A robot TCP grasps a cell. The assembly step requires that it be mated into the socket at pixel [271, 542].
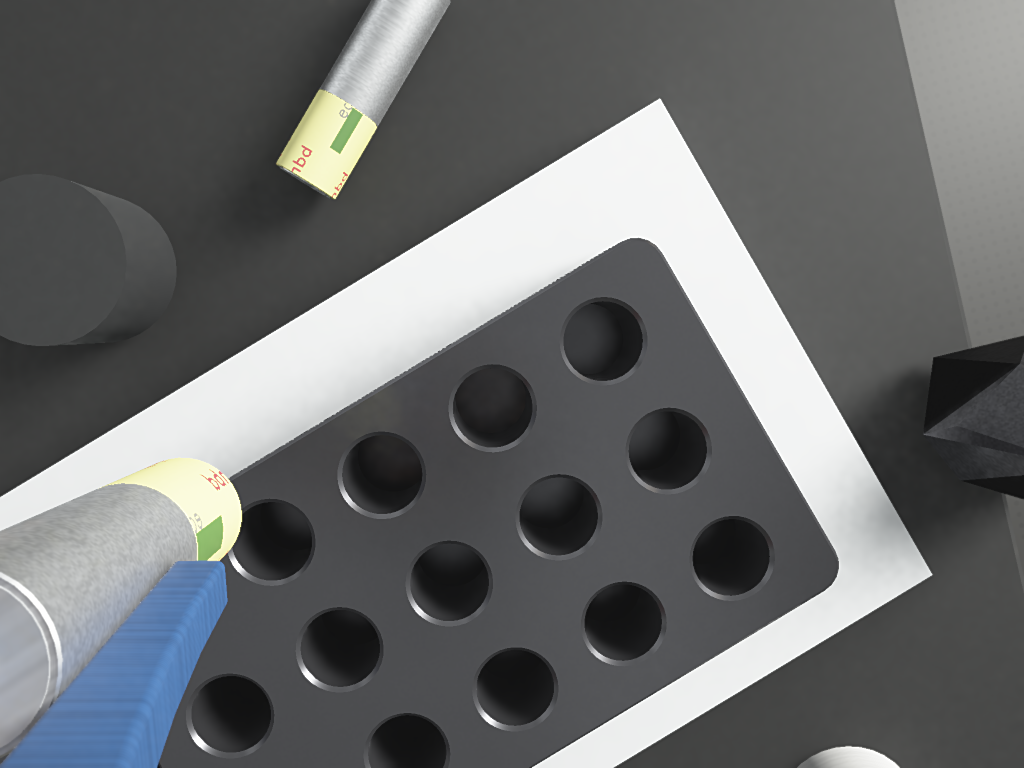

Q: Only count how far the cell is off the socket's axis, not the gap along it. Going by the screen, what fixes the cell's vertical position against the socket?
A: Bring it lower
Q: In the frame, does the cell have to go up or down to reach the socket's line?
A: It has to go down in the frame.
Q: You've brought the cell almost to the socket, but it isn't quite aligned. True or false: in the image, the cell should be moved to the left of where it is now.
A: True
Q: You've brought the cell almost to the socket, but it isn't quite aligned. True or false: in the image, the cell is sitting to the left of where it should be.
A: False
